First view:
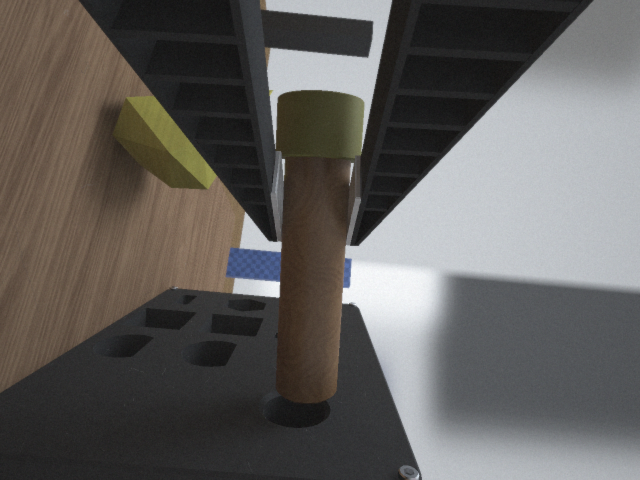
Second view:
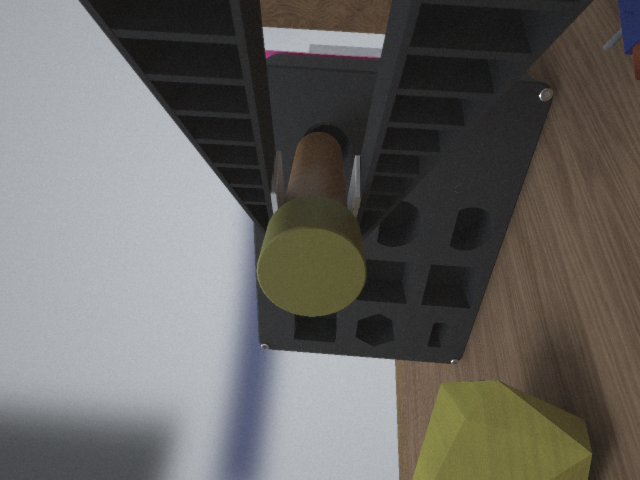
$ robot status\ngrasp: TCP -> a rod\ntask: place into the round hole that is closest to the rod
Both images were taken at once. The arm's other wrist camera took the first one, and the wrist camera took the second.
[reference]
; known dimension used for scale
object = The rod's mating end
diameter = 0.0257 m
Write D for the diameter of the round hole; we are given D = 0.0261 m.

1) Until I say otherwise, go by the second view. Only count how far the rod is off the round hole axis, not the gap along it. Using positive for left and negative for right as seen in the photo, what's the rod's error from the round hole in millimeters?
+3.9 mm

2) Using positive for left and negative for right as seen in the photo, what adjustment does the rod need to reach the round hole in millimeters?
-3.9 mm

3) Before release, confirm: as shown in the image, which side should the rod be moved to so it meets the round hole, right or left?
Right

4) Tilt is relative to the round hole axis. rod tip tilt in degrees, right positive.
-2

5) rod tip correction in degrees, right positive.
2

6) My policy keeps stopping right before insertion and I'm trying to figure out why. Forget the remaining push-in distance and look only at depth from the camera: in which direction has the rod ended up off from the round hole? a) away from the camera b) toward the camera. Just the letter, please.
a

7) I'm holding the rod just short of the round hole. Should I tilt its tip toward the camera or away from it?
Toward the camera.

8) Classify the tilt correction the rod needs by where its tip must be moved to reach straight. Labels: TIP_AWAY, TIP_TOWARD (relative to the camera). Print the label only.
TIP_TOWARD
